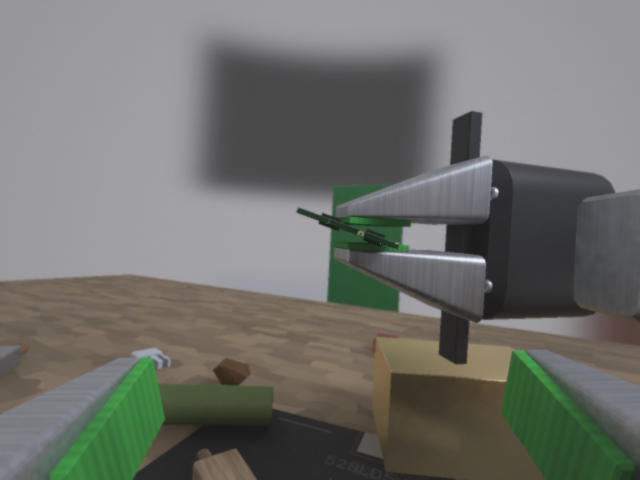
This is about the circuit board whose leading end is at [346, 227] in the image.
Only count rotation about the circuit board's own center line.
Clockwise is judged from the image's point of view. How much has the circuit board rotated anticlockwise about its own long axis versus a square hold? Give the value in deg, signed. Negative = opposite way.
-17
